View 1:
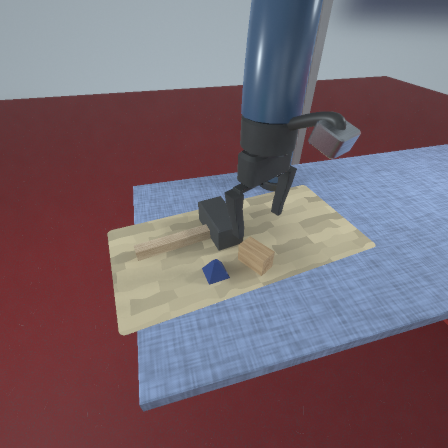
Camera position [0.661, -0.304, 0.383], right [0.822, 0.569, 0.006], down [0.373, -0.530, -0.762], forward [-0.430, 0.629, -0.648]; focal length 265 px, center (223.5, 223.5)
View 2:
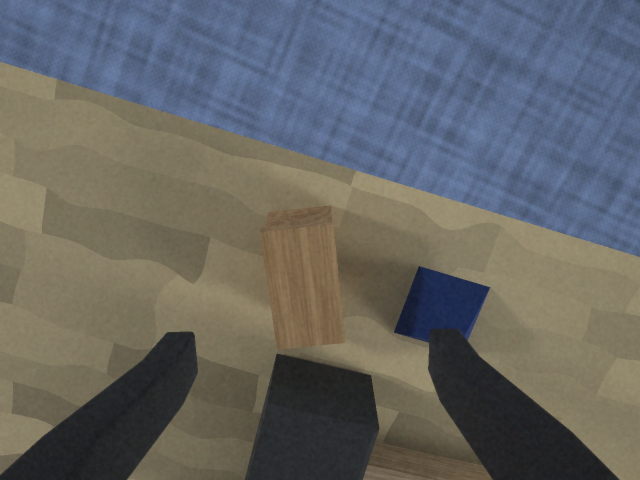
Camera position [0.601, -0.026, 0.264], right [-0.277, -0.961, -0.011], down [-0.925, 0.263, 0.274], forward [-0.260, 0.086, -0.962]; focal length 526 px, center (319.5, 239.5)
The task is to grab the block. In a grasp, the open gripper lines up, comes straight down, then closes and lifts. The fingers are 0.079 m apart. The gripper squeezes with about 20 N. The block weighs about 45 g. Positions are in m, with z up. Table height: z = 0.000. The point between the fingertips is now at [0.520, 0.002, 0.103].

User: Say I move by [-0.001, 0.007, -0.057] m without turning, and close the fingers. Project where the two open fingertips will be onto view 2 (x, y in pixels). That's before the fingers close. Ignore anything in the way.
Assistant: [211, 297] and [388, 295]

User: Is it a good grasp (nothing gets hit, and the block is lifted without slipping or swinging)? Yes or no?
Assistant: No

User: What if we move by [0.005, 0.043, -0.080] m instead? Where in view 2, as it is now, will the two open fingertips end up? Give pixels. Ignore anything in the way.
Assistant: [149, 288] and [309, 286]

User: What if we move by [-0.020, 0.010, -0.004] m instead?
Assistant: [192, 404] and [413, 402]

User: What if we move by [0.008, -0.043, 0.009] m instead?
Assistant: [310, 311] and [563, 308]

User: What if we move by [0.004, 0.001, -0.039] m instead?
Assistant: [212, 299] and [405, 296]

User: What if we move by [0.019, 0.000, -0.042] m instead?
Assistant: [205, 264] and [399, 262]

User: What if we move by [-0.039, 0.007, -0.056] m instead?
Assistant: [239, 372] and [409, 370]

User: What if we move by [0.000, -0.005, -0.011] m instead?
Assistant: [217, 335] and [437, 332]

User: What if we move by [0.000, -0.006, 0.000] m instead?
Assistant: [212, 349] and [445, 346]
